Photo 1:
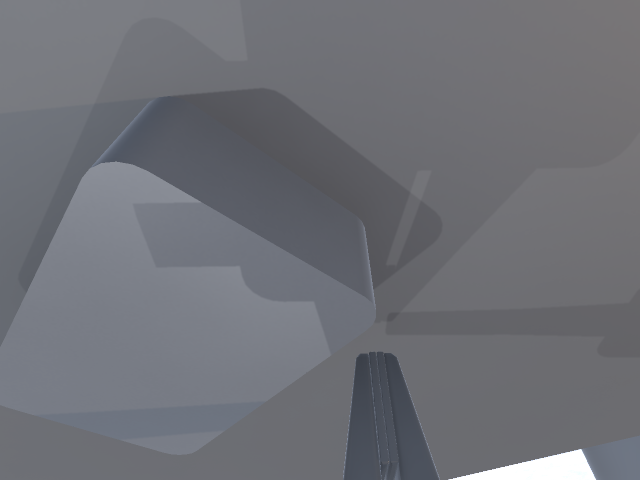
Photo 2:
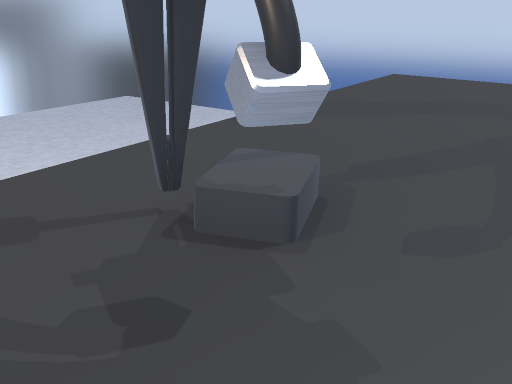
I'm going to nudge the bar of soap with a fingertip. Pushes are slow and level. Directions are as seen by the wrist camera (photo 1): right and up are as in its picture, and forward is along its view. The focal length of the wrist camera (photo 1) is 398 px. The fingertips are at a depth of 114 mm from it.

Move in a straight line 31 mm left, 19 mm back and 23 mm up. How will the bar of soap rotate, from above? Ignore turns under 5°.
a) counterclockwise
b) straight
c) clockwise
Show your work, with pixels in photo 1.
The push goes from (374, 362) to (258, 290).
In photo 1, it goes mostly left.
The center of mass is at (175, 314).
The push's line passes above the center of mass.
Pushing left, above the center of mass, turns it counterclockwise.
Answer: a

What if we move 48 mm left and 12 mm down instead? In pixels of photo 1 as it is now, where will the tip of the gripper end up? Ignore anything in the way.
(206, 404)
